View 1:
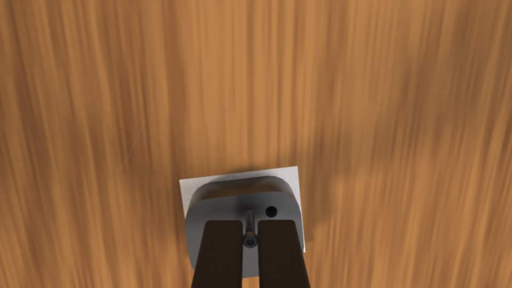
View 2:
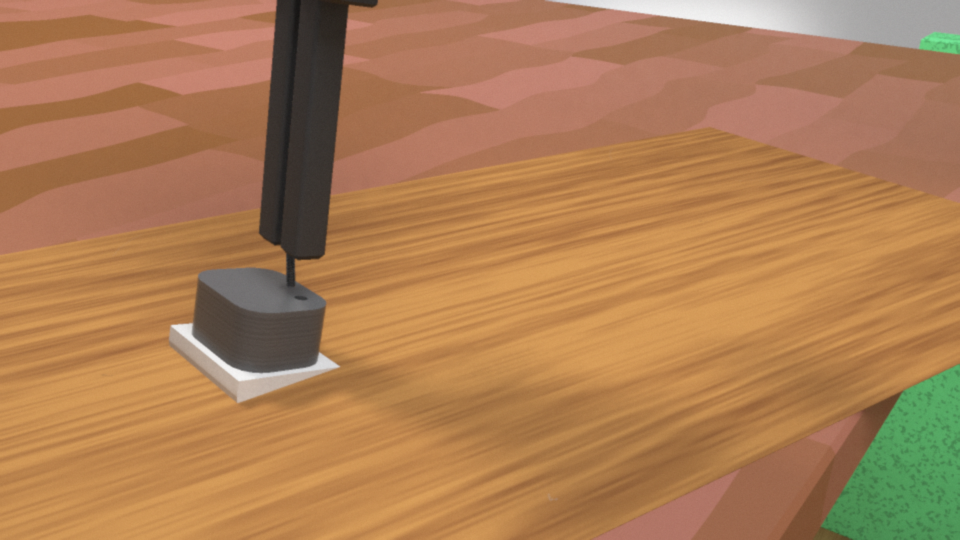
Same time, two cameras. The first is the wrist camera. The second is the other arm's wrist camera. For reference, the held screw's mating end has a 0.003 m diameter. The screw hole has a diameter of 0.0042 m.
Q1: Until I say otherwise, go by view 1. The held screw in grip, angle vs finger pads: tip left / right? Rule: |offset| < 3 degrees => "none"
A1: none

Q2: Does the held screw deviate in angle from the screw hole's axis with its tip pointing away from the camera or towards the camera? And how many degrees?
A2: 8 degrees towards

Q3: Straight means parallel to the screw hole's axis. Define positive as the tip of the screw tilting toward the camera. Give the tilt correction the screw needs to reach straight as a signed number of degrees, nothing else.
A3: -8

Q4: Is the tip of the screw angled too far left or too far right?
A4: Too far right

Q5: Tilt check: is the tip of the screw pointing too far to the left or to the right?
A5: right

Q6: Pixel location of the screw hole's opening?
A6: [271, 211]

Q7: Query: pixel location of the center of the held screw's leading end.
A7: [250, 214]

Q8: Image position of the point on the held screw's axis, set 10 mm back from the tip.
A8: [250, 229]

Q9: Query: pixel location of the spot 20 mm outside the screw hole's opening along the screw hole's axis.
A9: [276, 235]

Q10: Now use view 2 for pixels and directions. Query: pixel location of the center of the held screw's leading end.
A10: [290, 286]

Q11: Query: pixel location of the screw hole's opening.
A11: [300, 298]

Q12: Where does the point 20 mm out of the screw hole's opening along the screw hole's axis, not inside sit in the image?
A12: [309, 237]

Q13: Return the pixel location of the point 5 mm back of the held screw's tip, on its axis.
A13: [290, 271]

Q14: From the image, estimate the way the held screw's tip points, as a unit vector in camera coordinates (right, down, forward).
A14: [-0.05, 0.95, 0.32]

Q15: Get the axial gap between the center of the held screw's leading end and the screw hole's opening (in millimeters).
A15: 1.3

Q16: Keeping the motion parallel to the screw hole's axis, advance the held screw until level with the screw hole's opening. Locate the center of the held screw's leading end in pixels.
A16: [290, 290]

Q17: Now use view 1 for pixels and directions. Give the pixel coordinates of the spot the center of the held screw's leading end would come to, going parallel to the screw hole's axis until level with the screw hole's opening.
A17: [250, 212]

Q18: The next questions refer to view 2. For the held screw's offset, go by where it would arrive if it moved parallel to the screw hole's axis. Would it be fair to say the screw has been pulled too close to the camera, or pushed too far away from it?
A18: pushed

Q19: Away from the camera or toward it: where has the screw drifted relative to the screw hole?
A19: Away from it
